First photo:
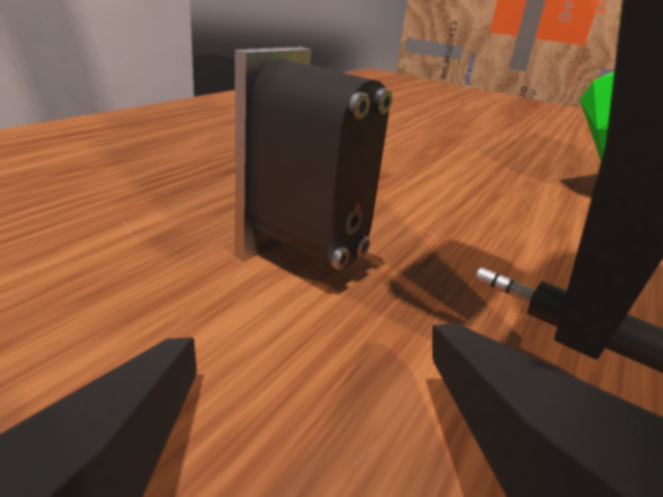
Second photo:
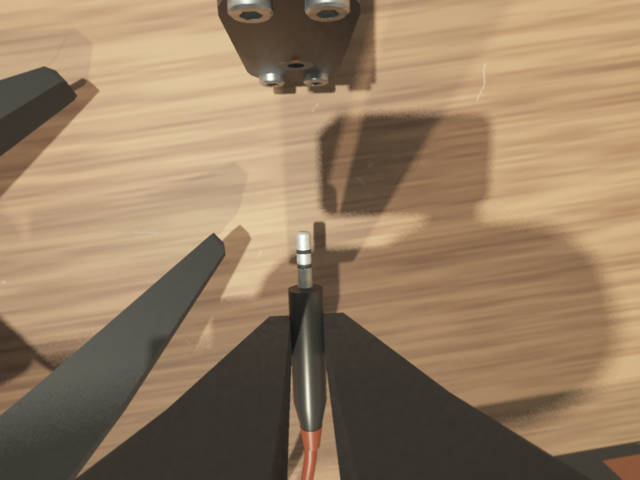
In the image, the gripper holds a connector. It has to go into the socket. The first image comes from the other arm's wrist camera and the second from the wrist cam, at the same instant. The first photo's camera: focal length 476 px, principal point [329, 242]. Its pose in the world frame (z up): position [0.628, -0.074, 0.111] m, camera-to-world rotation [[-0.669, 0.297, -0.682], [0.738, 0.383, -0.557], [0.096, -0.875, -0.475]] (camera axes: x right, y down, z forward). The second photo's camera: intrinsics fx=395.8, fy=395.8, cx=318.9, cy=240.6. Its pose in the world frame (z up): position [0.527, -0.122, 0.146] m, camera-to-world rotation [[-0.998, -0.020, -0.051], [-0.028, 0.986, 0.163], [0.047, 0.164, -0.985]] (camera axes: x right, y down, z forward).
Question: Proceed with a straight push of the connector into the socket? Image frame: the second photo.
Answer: Yes. It's lined up and straight, so push it straight in.
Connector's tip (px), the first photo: [477, 273]
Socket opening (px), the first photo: [354, 221]
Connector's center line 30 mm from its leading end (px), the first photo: [610, 328]
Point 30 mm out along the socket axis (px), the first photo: [450, 261]
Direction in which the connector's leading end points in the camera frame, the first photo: [-0.78, -0.36, 0.52]
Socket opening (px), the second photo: [295, 65]
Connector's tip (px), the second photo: [303, 231]
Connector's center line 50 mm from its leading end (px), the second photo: [311, 423]
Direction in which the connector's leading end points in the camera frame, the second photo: [-0.04, -0.99, -0.16]
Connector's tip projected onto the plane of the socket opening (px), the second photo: [295, 65]
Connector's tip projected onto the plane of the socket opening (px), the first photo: [354, 221]
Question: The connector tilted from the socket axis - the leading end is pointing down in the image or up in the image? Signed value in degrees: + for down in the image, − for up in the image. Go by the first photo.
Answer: 0
